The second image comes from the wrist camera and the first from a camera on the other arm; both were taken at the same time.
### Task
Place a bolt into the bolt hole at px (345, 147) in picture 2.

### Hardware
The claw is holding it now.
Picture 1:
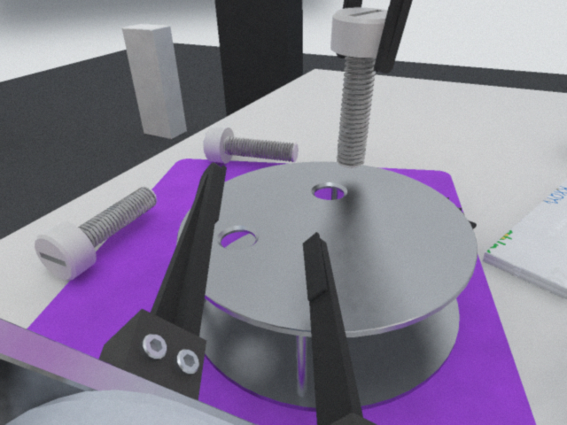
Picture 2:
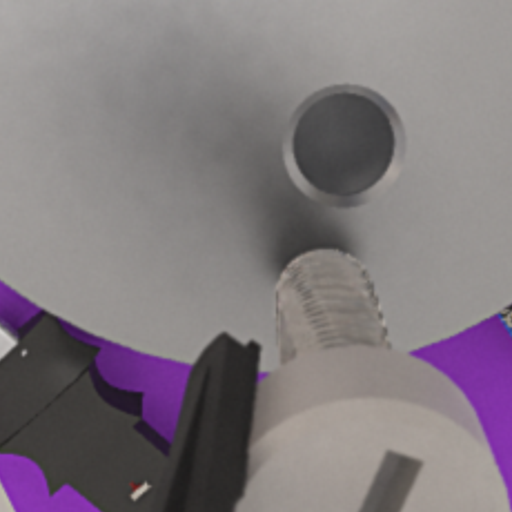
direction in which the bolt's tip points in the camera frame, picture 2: [-0.10, -0.44, 0.89]
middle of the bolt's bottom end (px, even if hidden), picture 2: (325,295)
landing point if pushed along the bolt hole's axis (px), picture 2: (319,276)
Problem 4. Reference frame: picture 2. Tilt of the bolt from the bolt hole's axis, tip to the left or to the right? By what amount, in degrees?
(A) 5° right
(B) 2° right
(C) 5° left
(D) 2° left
B
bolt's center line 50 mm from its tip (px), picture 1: (357,91)
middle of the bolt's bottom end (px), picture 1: (350,161)
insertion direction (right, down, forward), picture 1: [0.03, 0.85, 0.53]
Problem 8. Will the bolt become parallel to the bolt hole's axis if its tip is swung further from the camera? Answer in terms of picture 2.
no
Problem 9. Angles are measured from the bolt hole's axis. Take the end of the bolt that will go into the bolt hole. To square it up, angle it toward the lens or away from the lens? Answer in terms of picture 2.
Toward the lens
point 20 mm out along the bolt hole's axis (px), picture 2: (358,175)
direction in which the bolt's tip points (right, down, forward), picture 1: [-0.01, 0.82, 0.57]
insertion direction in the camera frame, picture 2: [-0.16, -0.47, 0.87]
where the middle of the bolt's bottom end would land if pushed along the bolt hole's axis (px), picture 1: (349,175)
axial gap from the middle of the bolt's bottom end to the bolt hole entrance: 11 mm
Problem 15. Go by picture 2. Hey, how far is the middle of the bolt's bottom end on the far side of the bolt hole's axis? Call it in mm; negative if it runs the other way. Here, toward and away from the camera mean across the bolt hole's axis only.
+23
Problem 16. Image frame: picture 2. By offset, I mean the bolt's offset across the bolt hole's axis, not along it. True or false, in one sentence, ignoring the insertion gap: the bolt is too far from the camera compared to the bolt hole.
True, it is too far from the camera.
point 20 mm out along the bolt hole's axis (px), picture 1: (330,163)
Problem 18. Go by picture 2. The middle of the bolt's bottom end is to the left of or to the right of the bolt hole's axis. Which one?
left
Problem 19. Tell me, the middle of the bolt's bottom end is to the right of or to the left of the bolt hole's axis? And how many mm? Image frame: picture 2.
left, 14 mm
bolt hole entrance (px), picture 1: (329,191)
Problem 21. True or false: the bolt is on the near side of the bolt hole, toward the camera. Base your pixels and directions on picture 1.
False
